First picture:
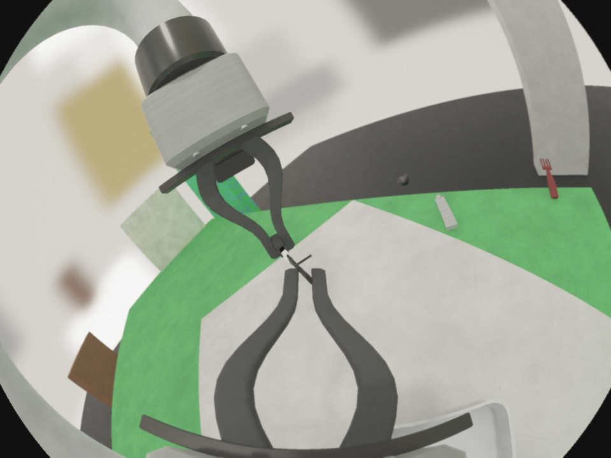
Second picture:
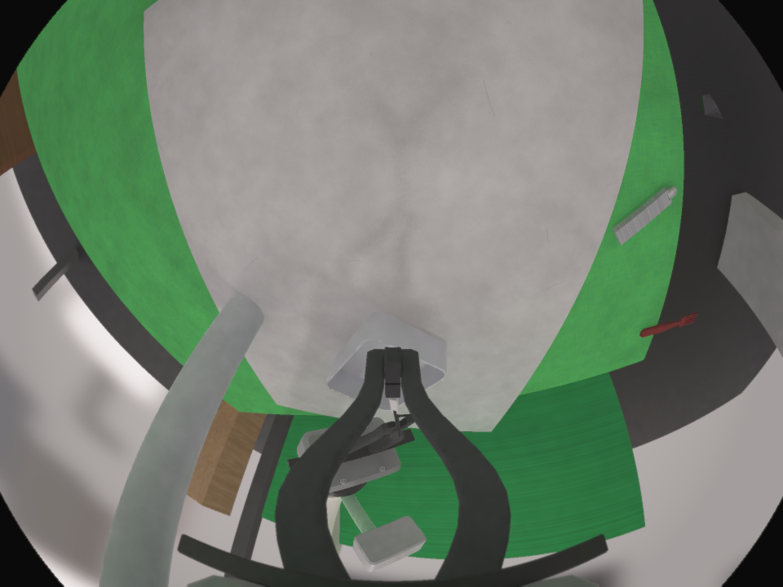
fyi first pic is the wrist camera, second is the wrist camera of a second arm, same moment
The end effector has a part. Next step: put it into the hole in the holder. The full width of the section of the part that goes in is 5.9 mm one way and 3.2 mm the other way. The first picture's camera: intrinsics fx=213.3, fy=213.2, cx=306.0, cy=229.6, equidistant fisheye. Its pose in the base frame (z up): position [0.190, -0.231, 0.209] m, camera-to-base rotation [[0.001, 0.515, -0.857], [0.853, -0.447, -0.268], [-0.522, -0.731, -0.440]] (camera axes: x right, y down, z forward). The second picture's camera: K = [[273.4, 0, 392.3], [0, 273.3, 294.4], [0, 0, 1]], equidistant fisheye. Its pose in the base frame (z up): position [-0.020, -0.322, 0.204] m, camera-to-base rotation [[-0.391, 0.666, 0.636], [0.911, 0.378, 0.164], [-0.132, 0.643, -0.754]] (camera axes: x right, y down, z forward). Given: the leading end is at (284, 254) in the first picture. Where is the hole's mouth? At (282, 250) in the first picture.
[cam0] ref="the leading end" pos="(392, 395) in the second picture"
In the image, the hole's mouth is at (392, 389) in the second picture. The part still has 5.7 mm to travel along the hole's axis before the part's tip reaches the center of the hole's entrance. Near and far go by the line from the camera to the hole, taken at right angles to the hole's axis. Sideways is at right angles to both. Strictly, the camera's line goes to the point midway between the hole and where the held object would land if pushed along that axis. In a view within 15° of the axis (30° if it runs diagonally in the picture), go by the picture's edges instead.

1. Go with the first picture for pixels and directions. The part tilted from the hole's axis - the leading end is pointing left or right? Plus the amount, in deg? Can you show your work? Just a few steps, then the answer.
Leading end at (284, 254)
30 mm back along its center line: (302, 272)
If it were straight, that would be at (298, 275)
The difference has a component of 5.3 px right
At about 1.94 px/mm, that's 5.3 / 1.94 = 2.7 mm
Its back end leans asin(2.7 / 30) = 5° that way, so its leading end points left
So: Left, 5°
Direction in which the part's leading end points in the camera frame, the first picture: [-0.39, -0.21, 0.90]
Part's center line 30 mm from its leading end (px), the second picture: (397, 424)
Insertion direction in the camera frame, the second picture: [0.00, -0.78, -0.63]
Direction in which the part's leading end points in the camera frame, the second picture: [-0.09, -0.79, -0.61]
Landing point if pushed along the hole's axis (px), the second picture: (392, 389)
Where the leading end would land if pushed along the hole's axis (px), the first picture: (282, 250)
